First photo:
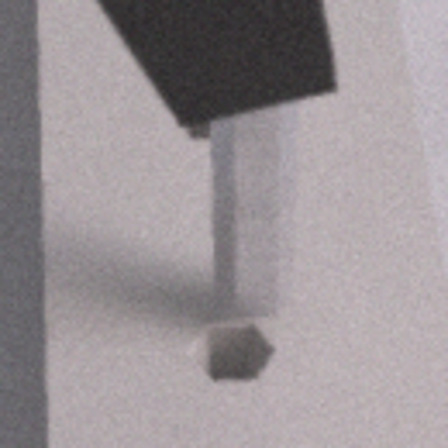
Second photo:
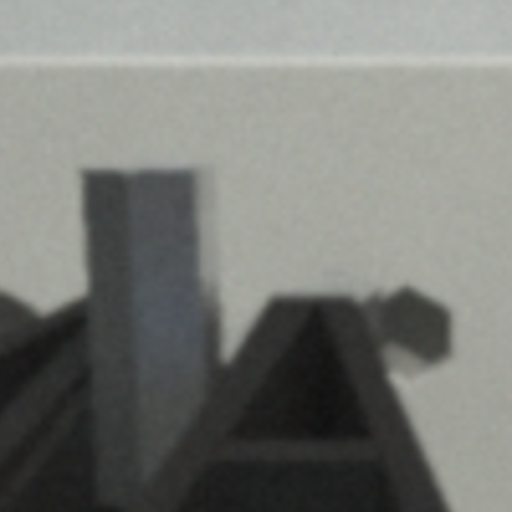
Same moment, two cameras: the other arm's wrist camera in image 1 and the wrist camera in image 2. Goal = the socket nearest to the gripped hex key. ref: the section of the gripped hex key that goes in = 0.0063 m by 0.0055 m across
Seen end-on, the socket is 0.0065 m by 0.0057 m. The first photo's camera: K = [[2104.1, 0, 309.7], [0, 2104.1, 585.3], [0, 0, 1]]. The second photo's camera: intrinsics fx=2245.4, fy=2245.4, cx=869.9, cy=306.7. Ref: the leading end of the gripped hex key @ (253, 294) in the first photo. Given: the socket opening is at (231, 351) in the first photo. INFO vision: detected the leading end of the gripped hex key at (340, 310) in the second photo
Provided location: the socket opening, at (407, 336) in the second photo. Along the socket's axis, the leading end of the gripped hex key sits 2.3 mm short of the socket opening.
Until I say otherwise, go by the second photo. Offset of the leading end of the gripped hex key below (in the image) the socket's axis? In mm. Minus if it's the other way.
-2

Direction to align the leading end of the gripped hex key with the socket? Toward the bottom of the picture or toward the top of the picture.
Down
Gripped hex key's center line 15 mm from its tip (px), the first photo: (253, 152)
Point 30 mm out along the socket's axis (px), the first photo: (229, 51)
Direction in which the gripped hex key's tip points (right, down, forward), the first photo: [-0.02, 0.58, 0.81]
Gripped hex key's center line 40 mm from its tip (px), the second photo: (144, 443)
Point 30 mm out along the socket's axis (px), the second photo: (292, 428)
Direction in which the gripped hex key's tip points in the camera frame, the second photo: [0.00, -0.16, 0.99]
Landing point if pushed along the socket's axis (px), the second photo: (348, 305)
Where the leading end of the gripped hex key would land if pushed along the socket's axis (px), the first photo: (253, 314)

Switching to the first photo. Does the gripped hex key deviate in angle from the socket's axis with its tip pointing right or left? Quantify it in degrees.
0°
